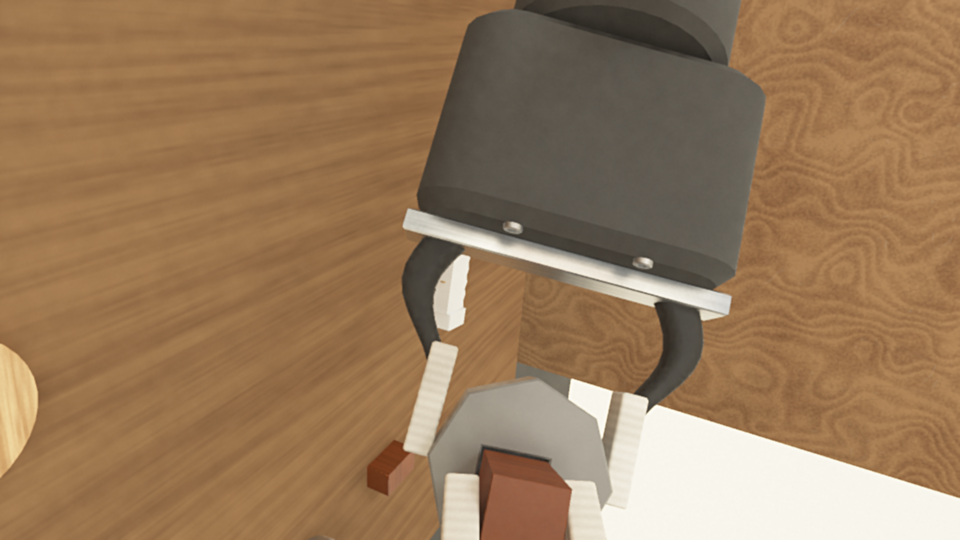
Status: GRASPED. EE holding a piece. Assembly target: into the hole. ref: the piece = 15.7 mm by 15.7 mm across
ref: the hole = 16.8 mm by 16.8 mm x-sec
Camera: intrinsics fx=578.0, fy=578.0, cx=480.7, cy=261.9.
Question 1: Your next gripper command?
It's lined up and straight, so slide it straight in.

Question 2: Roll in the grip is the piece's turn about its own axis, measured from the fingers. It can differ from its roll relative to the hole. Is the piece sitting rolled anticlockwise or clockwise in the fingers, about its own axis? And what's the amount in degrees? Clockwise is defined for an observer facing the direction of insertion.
8° clockwise
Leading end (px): (509, 489)
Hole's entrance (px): (509, 488)
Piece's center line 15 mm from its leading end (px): (516, 505)
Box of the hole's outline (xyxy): [467, 446, 549, 532]
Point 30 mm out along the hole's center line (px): (525, 524)
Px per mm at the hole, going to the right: 4.2
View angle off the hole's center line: 13°
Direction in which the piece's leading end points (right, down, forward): [-0.05, 0.16, 0.99]

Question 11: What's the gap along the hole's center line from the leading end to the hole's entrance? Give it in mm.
Unclear when looking along the axis: about 0 to 4 mm. A look from the side would settle it.
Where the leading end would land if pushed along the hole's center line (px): (509, 488)
